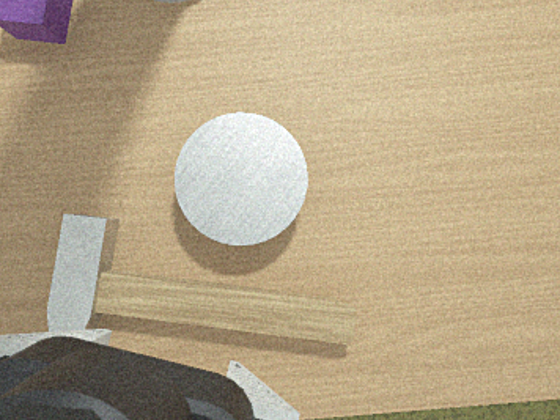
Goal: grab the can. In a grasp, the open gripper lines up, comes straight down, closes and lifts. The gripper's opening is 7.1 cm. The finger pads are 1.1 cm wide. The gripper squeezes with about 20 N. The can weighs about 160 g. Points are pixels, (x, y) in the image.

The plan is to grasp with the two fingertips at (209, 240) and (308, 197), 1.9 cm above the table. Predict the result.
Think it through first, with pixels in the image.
Way in: a finger hits the can at (203, 233).
Answer: A finger hits the can on the way in.
